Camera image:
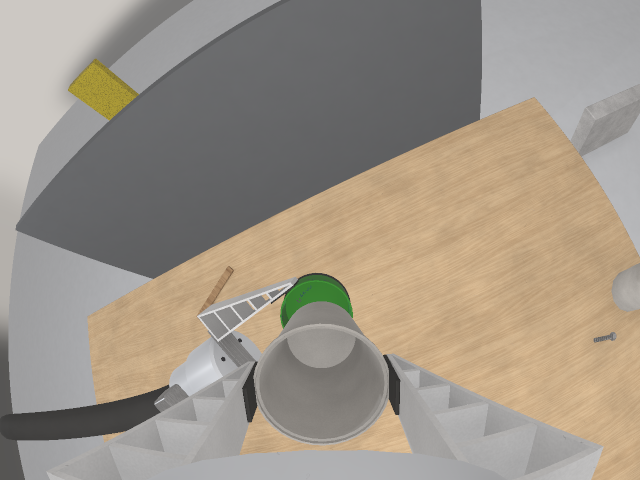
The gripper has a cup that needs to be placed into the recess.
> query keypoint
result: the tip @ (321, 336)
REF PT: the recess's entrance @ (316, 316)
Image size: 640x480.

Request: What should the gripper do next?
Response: Swing the cup's back end 2.3 deg toward the bottom of the picture, pivoting on its tip. Then slide it straight in.
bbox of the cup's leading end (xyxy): [285, 301, 356, 368]
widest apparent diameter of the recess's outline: 70 px
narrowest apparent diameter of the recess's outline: 66 px
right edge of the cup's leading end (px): (356, 335)
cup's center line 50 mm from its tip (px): (321, 360)
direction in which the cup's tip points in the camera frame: [0.00, 0.02, 1.00]
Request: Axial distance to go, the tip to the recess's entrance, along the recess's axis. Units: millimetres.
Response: Hard to tell when looking along the axis: roughly 54 to 84 mm. A look from the side would settle it.
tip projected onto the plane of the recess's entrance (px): (321, 314)
